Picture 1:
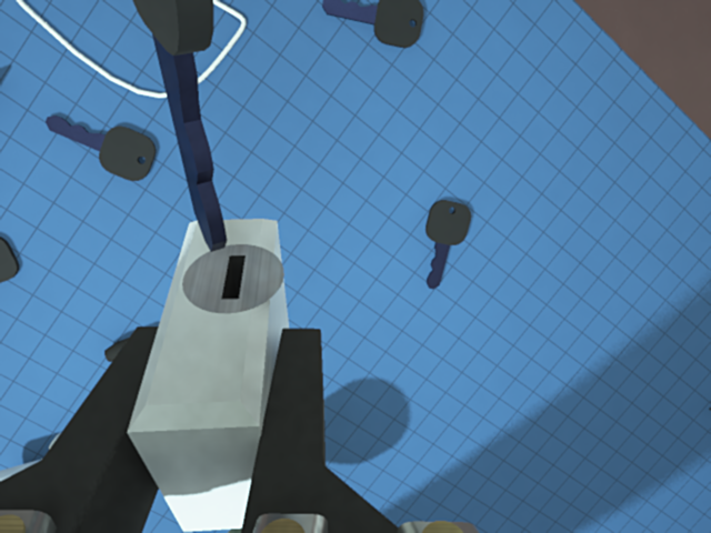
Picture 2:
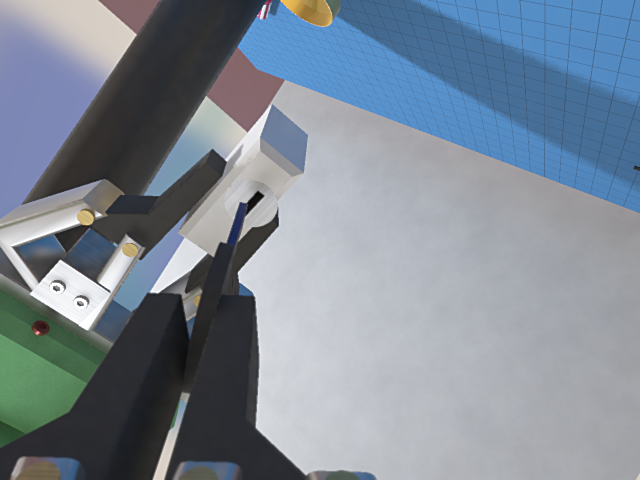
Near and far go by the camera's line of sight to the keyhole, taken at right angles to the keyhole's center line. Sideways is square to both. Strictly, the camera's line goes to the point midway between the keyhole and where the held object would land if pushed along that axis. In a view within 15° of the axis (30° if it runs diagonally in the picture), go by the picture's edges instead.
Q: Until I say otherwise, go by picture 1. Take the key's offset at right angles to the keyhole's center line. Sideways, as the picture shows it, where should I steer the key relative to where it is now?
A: Further right
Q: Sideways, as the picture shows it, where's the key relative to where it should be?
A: Too far left
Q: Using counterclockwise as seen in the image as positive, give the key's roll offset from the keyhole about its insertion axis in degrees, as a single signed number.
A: 26.7
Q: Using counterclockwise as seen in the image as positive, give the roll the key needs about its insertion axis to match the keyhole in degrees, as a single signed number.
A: -26.7
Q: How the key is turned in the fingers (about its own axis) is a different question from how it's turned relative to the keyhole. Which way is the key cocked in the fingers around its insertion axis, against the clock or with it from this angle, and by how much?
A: With the clock, 13.8°
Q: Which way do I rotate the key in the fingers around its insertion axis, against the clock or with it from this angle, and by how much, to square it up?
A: Against the clock, 13.8°
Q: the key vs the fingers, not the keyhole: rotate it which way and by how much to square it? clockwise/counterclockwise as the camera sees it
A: counterclockwise, 13.8°
